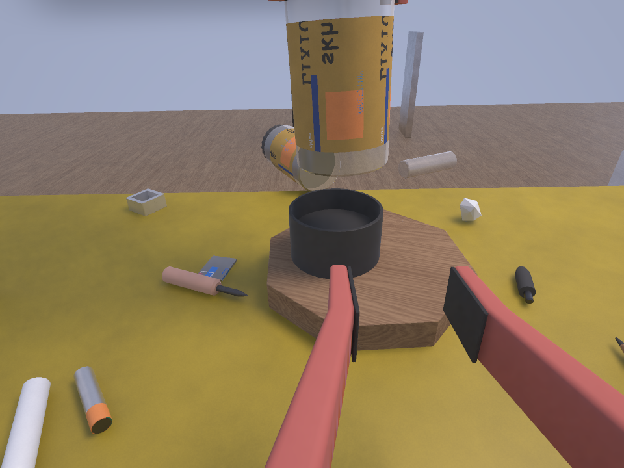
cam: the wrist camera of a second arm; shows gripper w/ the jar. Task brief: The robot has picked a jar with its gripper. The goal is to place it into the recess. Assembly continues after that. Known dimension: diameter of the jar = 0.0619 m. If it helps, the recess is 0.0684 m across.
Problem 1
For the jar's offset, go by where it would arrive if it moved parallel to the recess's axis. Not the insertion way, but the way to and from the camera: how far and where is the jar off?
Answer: 10.5 mm too close to the camera
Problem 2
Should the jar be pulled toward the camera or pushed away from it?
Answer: pushed
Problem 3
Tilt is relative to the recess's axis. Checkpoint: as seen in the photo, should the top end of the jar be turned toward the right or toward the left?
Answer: right
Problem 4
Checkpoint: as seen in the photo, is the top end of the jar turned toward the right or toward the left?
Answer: left
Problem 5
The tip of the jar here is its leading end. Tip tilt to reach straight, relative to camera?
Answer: 2° away from the camera.
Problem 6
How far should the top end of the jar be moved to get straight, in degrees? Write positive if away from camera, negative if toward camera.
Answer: -2°
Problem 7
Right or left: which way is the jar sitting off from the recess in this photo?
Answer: right
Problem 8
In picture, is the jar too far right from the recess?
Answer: Yes
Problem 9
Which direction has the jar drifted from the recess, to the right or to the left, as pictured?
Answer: It has drifted to the right.
